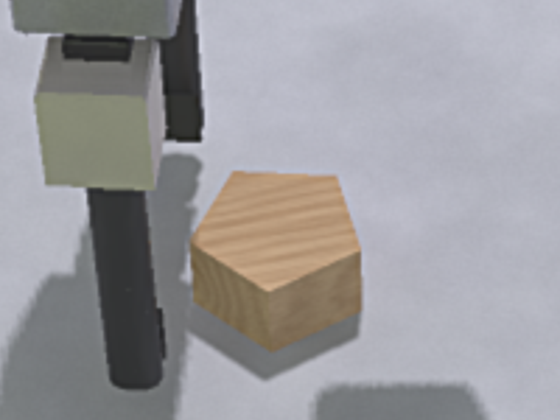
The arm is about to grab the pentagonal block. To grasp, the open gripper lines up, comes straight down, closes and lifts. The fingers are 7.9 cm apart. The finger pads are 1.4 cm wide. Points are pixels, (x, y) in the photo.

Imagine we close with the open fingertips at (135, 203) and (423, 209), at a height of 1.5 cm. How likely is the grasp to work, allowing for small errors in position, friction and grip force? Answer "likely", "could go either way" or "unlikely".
likely
